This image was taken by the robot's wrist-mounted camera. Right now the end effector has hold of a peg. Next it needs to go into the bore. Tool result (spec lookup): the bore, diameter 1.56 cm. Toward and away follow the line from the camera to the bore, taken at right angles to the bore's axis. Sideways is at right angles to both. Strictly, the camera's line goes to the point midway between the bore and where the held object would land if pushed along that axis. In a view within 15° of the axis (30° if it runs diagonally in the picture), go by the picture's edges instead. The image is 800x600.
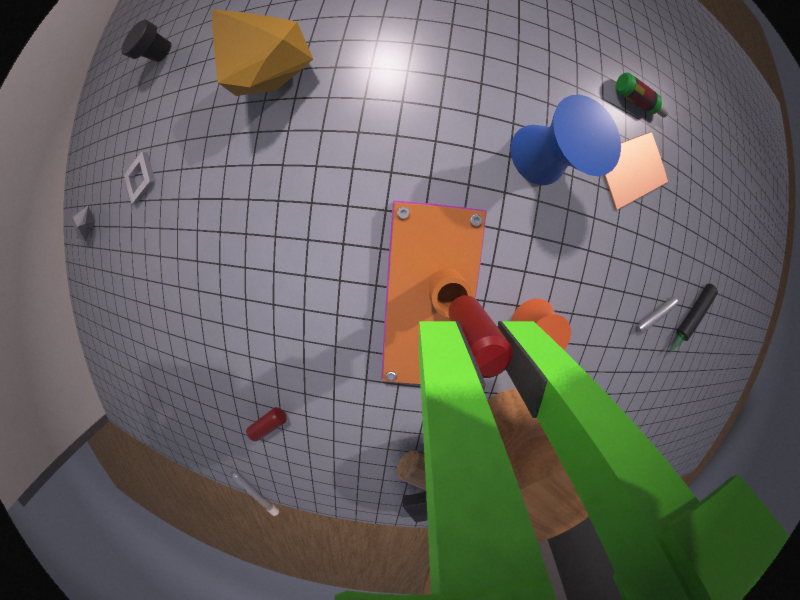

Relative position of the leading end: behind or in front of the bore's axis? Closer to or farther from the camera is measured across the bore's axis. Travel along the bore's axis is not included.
Behind

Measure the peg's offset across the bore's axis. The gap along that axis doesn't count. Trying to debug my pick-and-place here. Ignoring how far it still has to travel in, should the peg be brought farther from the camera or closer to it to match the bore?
Closer

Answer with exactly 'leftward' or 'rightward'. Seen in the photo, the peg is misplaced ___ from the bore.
rightward

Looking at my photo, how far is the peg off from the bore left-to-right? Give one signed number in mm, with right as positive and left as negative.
+2.0 mm
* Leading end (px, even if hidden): [464, 310]
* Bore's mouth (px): [452, 298]
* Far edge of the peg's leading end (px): [469, 319]
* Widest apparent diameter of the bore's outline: 31 px
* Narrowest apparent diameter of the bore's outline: 29 px
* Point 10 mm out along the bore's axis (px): [455, 304]
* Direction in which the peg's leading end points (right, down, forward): [0.01, -0.27, 0.96]
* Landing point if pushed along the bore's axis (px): [460, 303]
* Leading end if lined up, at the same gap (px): [456, 304]
